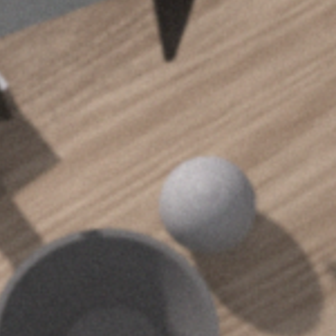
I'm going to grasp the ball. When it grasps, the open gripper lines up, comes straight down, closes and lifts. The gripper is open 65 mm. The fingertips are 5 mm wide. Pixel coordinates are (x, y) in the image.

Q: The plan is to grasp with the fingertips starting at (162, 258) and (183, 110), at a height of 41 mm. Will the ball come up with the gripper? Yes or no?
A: No
